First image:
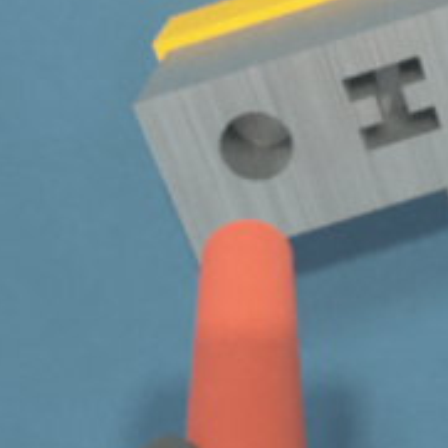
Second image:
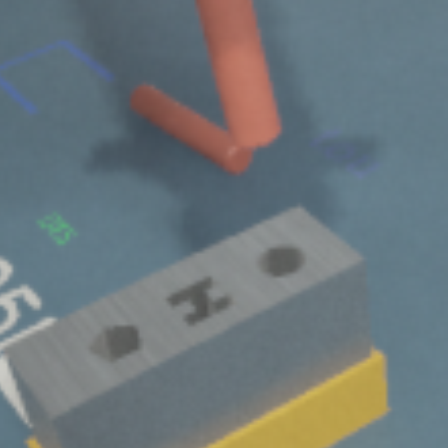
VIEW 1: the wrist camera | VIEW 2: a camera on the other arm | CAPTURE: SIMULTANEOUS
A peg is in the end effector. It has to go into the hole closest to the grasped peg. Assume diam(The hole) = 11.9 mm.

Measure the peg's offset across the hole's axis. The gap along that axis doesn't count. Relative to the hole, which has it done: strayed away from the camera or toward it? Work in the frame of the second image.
away
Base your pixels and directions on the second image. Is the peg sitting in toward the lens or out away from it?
out
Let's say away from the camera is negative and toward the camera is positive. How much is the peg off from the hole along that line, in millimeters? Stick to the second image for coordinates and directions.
-2 mm
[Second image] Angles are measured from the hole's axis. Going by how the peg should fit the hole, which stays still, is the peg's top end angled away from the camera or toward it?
The top end is angled 3 degrees away from the camera.
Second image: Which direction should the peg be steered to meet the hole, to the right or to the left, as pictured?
It should be steered to the right.
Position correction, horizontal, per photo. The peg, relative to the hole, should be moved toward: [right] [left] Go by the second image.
Right
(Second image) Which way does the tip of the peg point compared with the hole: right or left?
Right
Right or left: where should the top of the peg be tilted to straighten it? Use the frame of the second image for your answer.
right
